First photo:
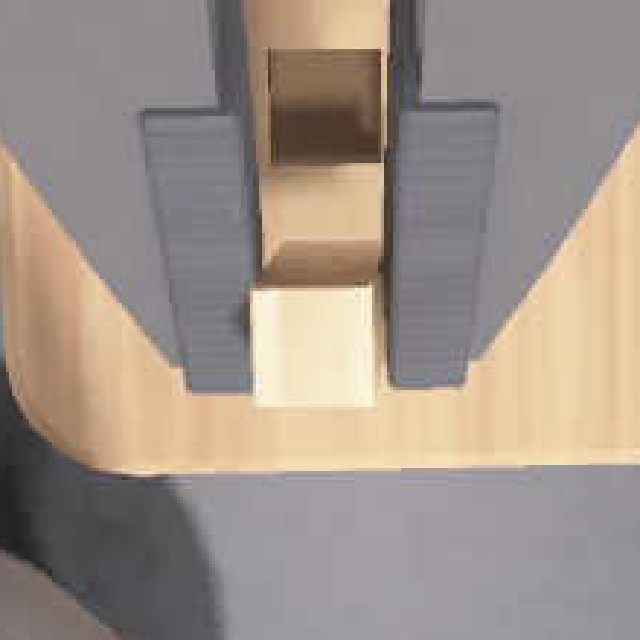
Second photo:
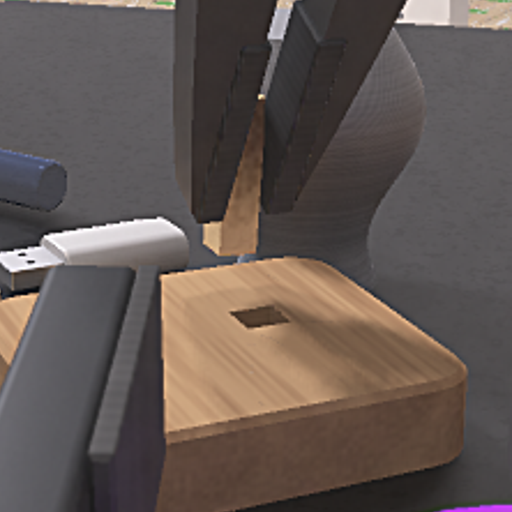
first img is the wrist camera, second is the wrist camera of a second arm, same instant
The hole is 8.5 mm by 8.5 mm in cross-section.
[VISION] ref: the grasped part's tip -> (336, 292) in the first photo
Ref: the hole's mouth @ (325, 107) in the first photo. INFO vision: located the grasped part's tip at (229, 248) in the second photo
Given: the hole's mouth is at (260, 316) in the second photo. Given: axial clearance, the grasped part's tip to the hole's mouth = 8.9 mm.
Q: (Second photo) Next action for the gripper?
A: Swing the grasped part's back end 3 degrees left, pivoting on its tip. Move the grasped part 5.8 mm right and 11.7 mm towards the camera. Then push it straight in.
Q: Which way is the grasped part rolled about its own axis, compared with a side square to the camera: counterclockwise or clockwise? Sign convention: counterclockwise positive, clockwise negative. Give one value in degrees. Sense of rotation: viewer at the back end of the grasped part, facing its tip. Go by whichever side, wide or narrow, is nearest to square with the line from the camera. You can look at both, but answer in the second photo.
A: 25
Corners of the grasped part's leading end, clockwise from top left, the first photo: (284, 241), (386, 239), (388, 342), (286, 343)
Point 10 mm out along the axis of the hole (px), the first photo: (325, 113)
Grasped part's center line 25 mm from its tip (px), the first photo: (316, 336)
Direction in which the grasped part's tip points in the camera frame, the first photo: [0.03, -0.18, 0.98]
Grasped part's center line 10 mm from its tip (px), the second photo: (232, 197)
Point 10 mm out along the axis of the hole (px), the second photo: (260, 265)
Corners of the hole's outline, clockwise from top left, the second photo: (229, 312), (271, 305), (291, 321), (248, 328)
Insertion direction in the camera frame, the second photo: [-0.02, 0.94, 0.34]
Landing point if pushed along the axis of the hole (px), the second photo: (229, 293)
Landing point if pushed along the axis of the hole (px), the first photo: (335, 278)
